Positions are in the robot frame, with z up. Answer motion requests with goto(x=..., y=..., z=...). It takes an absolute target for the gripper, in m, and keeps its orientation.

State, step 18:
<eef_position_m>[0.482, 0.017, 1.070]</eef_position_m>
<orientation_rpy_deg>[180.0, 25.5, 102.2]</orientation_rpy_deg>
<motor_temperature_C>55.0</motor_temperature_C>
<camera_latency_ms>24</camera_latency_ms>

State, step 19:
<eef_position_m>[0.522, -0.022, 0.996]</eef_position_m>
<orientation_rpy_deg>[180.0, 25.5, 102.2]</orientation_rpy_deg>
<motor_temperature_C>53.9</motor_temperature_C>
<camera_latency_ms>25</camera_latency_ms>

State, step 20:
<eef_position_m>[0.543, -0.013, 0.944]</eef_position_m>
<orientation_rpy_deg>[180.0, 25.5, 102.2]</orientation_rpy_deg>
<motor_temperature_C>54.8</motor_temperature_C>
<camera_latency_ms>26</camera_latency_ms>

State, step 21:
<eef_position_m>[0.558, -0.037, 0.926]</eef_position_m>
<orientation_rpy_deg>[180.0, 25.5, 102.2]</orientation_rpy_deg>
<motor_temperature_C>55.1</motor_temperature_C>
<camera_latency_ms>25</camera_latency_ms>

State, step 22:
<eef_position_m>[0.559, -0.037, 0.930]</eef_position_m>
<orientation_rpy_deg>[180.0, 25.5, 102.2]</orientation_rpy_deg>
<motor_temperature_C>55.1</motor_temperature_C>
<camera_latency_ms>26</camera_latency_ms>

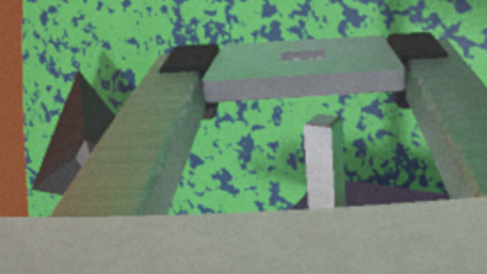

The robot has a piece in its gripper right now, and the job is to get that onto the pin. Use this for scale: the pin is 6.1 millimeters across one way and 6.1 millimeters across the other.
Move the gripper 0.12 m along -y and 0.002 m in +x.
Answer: goto(x=0.561, y=-0.157, z=0.930)
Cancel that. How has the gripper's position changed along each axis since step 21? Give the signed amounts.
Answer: [0.001, 0.000, 0.004]
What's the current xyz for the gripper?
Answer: [0.559, -0.037, 0.930]
